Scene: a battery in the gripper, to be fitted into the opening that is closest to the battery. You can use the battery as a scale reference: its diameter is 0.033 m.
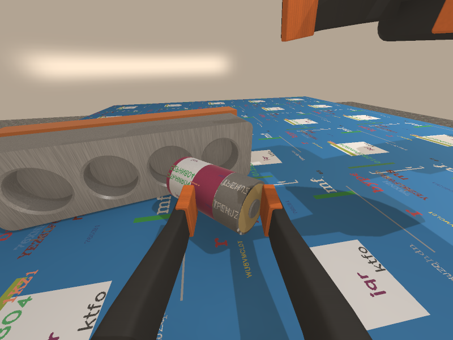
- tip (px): [184, 177]
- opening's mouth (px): [172, 167]
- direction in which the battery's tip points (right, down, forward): [-0.78, -0.28, 0.55]
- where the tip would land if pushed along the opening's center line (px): [181, 166]
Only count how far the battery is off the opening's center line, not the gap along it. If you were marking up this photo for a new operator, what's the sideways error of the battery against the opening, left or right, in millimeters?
Right, 7.6 mm
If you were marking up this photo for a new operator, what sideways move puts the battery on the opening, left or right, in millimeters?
Left, 7.6 mm
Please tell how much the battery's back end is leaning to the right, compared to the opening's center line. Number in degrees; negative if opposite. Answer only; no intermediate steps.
31
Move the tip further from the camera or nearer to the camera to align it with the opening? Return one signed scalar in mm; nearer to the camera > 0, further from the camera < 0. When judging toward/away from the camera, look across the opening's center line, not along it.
1.2
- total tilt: 31°
